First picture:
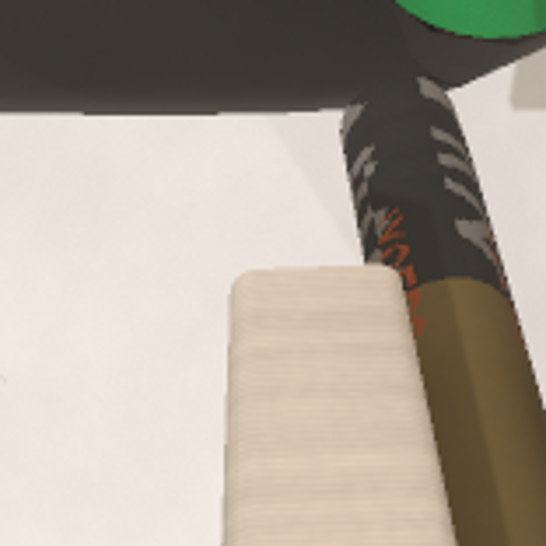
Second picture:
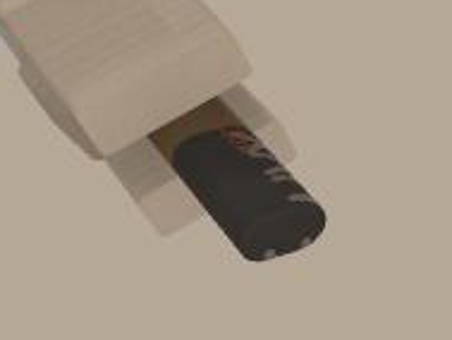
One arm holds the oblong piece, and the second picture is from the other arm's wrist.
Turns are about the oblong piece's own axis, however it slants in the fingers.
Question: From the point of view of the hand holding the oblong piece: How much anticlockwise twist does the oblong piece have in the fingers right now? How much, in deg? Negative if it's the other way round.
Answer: 22
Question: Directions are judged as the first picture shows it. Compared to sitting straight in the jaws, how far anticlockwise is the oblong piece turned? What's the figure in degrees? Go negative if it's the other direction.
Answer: 22
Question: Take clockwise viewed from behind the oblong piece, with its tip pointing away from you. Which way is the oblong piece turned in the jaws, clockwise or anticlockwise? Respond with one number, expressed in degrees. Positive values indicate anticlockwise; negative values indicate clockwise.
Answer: 22
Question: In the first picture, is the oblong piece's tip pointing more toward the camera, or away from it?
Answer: away
